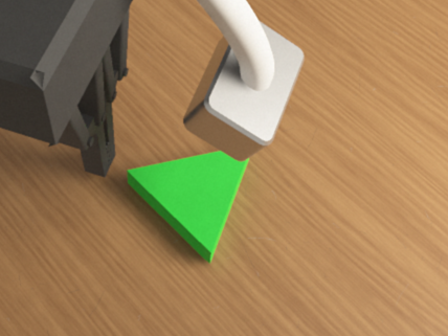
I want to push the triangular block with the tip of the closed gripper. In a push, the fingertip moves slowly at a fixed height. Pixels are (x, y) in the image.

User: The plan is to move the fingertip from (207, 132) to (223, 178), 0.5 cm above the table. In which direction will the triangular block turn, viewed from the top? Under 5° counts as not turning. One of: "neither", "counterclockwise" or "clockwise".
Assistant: clockwise
